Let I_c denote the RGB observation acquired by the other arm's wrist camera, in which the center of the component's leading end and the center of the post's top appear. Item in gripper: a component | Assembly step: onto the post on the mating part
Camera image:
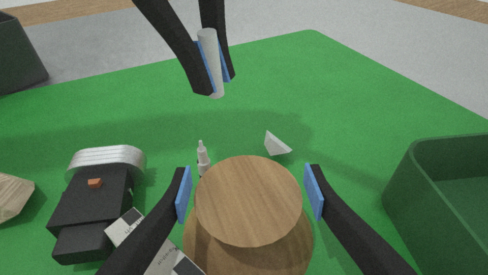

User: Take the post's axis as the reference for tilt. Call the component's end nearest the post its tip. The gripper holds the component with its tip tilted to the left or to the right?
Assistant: The tip is tilted to the right.
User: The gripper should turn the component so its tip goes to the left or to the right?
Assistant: So the tip goes to the left.
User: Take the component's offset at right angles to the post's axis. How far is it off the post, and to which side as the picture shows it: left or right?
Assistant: 15.1 mm to the right
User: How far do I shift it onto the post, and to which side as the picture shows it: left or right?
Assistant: 15.1 mm to the left
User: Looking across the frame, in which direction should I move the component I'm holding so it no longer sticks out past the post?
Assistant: To the left.
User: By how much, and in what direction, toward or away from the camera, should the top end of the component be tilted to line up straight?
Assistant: 3° away from the camera
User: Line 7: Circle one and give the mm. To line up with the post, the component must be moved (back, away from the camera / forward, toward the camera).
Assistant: Forward, toward the camera, 20.7 mm
